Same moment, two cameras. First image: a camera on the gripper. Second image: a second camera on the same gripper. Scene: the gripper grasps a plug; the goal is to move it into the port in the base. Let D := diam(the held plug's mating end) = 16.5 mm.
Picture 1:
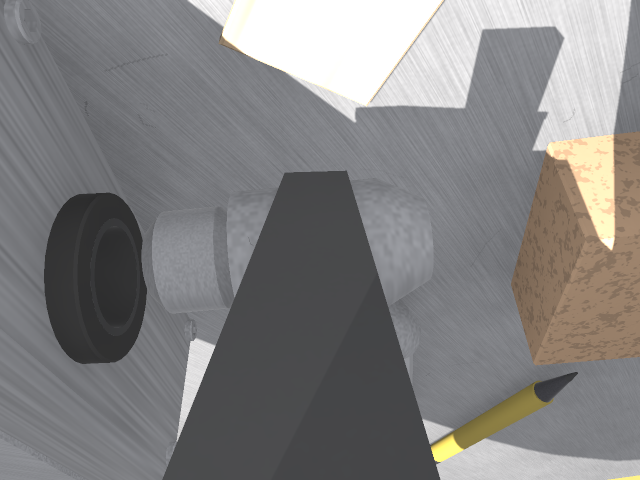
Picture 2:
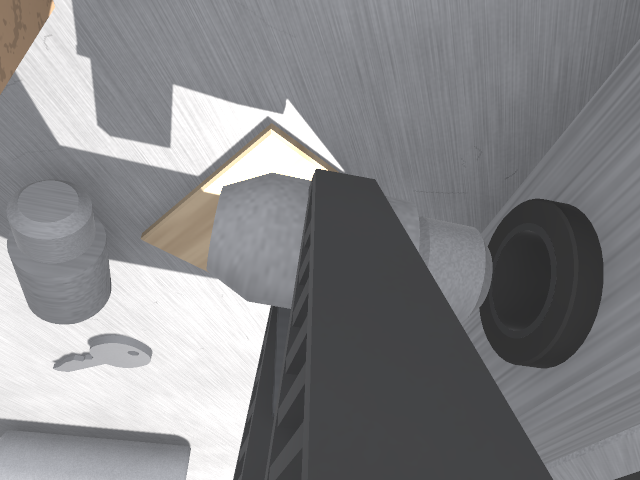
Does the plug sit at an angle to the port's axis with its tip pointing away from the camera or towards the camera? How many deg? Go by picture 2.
2° towards

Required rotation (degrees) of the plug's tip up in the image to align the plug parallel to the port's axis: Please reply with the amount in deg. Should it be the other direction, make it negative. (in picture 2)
1

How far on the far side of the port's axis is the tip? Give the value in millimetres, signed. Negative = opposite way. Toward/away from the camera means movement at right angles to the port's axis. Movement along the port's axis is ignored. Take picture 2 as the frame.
2.2

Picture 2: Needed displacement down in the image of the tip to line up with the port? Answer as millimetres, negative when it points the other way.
-0.8

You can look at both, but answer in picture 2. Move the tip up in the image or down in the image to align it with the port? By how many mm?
0.8 mm up
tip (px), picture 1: [154, 263]
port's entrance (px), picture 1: [117, 276]
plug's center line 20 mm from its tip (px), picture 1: [277, 252]
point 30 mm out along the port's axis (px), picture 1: [299, 268]
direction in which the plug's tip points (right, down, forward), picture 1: [-1.00, 0.09, 0.02]
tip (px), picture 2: [475, 277]
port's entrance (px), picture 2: [519, 280]
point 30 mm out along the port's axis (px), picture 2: [346, 251]
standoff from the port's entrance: 6.7 mm
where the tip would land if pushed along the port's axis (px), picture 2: [511, 283]
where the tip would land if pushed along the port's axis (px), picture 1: [113, 265]

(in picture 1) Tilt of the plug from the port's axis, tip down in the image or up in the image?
down

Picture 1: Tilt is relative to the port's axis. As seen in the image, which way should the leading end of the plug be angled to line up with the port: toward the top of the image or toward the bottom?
top
